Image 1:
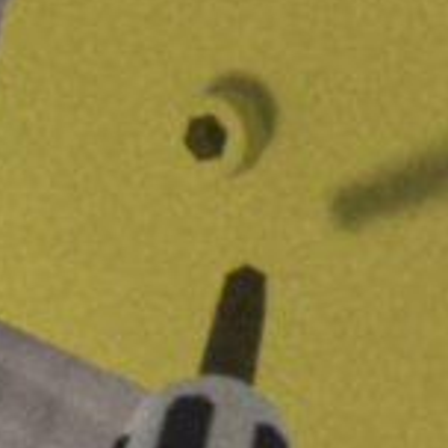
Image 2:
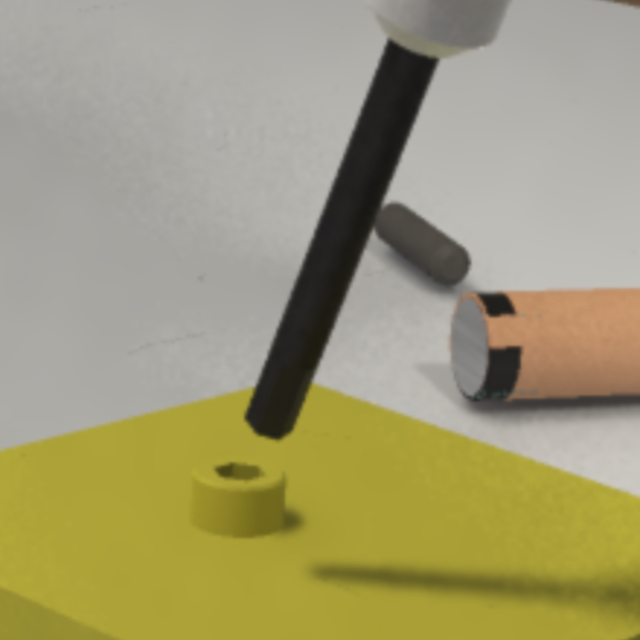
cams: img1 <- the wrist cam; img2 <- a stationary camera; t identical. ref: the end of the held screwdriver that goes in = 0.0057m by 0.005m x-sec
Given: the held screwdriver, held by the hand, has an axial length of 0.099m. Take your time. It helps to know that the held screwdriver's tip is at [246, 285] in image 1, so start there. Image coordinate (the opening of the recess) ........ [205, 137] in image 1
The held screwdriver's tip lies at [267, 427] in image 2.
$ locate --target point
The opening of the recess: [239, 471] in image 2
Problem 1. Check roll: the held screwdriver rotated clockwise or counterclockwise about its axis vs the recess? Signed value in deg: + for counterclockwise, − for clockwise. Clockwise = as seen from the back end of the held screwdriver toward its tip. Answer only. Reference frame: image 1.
+16
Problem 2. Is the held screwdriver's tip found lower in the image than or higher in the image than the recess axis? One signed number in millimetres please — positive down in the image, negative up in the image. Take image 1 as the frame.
+18.6
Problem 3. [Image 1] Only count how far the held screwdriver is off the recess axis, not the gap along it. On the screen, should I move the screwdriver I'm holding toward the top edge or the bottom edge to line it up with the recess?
top
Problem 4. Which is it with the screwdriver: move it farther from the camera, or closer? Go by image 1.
Move it farther from the camera, 5.5 mm.
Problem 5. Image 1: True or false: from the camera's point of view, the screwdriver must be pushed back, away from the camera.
True
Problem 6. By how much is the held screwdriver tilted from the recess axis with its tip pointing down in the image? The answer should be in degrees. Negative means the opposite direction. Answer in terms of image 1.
-12
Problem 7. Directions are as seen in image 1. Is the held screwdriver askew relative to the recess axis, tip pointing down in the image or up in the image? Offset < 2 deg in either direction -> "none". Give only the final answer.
Up
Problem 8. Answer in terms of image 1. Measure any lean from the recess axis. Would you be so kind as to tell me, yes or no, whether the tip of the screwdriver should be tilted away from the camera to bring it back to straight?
No
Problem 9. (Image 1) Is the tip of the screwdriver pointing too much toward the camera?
No
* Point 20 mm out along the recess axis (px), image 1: [133, 151]
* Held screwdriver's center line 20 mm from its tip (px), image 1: [234, 337]
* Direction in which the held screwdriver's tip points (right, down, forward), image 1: [0.08, -0.21, 0.97]
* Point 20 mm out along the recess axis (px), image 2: [249, 310]
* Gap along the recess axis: 12.2 mm
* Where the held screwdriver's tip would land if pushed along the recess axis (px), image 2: [260, 528]
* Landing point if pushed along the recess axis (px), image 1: [284, 269]
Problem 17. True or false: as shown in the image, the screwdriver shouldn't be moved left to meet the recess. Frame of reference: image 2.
False
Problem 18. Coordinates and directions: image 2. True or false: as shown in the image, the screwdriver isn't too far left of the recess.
True
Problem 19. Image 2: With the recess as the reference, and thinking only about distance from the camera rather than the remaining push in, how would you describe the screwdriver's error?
Closer to the camera than the target
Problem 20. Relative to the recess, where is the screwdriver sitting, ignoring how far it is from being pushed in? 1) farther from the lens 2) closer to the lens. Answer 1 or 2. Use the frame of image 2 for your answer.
2
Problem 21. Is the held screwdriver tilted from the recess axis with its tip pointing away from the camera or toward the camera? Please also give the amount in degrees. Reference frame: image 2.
Away, 14 deg
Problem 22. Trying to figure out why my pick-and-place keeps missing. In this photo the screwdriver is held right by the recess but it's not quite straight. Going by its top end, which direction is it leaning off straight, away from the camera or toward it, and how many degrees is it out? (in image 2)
Toward the camera, 14°
